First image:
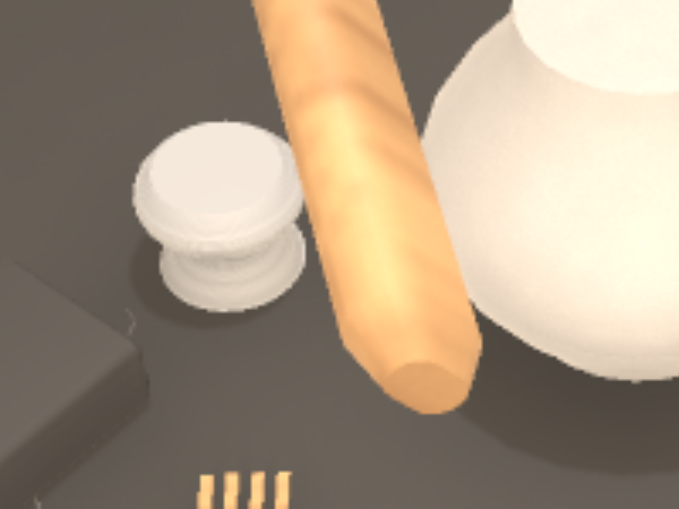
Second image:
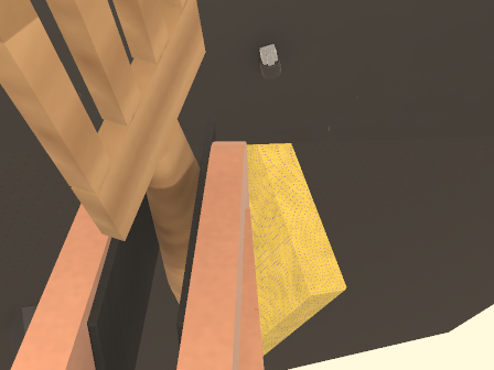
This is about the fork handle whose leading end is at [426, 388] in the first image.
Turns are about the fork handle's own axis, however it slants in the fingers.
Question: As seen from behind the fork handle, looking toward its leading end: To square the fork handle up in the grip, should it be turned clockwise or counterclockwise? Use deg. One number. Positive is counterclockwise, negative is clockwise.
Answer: +18

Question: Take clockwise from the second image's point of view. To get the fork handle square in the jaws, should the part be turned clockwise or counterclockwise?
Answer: Counterclockwise

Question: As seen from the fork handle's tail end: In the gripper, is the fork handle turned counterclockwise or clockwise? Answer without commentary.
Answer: Clockwise
